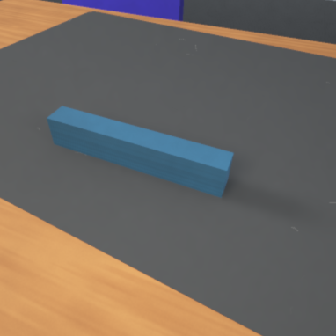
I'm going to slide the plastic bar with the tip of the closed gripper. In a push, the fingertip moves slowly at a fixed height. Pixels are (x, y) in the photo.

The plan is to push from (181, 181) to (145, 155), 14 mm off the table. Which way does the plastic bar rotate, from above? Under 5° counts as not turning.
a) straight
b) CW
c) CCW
c
